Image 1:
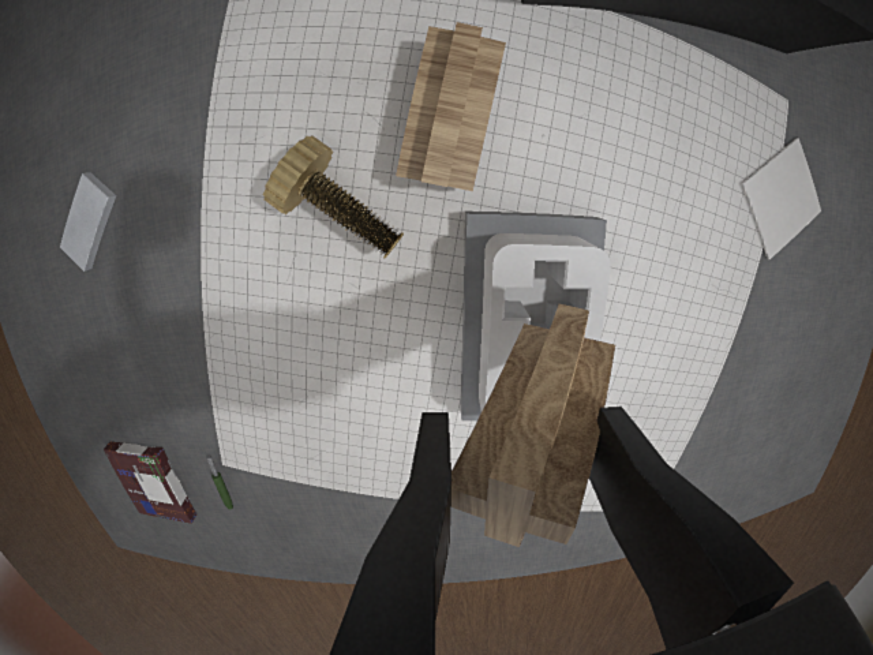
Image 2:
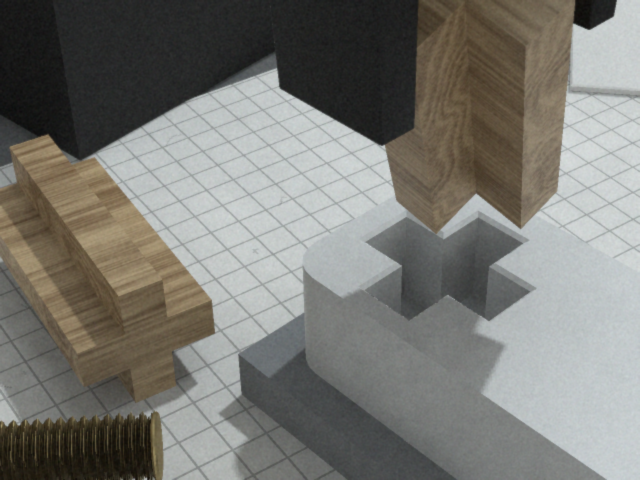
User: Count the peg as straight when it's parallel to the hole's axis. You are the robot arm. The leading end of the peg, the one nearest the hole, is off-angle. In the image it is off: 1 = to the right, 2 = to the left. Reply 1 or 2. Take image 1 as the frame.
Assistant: 1
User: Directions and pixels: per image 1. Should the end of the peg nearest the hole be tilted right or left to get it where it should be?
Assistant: left
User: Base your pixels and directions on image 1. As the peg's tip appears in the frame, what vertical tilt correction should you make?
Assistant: Tip tilted down
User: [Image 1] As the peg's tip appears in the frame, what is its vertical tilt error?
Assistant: Tip tilted up
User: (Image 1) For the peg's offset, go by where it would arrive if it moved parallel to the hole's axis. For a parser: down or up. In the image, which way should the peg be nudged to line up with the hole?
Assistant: up
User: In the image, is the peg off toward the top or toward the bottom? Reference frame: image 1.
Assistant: Bottom
